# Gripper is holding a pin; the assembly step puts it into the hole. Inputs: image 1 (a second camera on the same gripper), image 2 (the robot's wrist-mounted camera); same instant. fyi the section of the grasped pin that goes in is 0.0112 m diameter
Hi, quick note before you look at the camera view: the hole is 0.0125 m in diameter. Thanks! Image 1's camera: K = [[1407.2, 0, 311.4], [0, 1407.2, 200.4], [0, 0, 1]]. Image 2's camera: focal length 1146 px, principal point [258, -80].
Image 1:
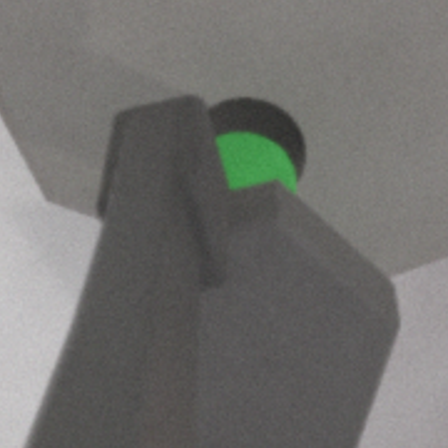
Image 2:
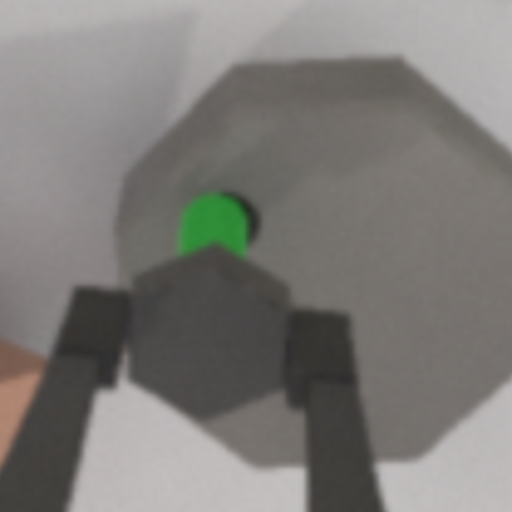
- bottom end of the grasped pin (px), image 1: [240, 183]
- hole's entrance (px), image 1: [245, 154]
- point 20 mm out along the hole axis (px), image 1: [242, 245]
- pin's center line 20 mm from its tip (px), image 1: [237, 279]
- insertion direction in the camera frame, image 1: [-0.03, -0.43, 0.90]
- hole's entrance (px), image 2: [226, 223]
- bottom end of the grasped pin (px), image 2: [213, 223]
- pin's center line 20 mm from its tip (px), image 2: [210, 290]
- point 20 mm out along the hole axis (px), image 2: [224, 290]
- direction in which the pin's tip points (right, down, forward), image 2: [-0.02, -0.28, 0.96]
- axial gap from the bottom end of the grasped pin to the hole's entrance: 1.7 mm
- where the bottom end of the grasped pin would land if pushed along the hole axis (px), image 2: [213, 217]
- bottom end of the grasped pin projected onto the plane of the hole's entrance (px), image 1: [241, 176]

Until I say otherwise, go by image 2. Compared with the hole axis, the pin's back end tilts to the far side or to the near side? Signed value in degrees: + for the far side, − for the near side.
0

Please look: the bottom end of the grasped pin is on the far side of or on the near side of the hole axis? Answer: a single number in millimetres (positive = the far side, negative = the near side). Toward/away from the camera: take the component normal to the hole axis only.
-1.2

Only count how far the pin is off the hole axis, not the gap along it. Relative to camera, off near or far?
Near
